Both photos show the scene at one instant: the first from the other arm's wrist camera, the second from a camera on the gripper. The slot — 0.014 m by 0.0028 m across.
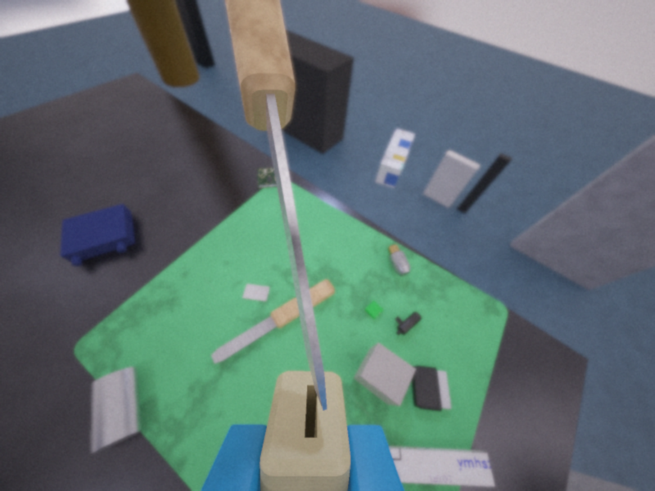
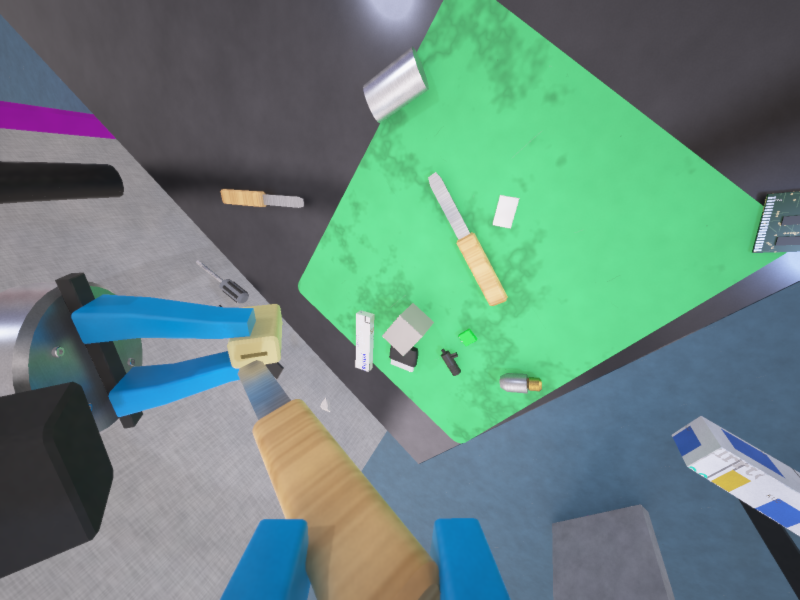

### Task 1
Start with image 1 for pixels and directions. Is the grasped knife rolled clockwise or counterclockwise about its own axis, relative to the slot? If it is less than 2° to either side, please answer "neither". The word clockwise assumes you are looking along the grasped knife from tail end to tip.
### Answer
counterclockwise
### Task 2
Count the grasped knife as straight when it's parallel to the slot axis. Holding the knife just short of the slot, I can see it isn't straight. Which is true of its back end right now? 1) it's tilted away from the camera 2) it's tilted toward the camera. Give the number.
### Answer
1
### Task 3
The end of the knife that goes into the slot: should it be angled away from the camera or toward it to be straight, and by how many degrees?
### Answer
Away from the camera, 17°
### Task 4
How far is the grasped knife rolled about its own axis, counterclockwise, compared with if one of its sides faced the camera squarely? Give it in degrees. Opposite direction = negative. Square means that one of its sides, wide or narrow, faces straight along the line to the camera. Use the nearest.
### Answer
6
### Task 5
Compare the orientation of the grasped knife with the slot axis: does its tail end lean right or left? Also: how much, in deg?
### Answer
left, 13°
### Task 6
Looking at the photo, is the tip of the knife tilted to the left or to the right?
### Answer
To the right.
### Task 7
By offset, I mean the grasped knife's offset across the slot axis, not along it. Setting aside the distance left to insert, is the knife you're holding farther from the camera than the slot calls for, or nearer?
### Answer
Nearer
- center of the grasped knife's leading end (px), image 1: (320,398)
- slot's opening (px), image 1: (311,408)
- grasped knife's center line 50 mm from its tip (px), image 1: (282,185)
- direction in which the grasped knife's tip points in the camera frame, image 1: [0.18, 0.98, -0.05]
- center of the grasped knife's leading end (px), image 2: (248,364)
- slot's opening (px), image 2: (254,355)
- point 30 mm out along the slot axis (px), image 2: (248,389)
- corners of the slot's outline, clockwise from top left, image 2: (240,355), (267,351), (267,355), (241,359)
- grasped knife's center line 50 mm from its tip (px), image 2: (269,400)
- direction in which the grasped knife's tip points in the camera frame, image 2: [-0.59, -0.13, 0.80]
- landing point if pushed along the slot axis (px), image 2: (249,358)
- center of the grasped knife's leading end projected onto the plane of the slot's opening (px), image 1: (319,418)
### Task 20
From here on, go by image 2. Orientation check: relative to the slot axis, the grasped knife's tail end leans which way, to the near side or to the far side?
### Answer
near side
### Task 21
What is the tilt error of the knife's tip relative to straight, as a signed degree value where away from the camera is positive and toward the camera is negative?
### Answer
+18°
